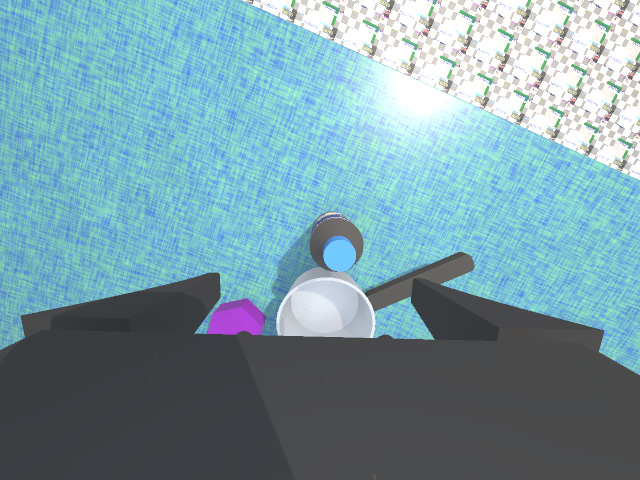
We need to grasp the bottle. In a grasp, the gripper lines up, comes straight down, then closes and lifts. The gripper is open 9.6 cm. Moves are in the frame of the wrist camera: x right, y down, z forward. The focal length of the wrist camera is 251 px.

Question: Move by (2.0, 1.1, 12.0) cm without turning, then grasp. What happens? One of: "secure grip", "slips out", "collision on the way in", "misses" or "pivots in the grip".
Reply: misses
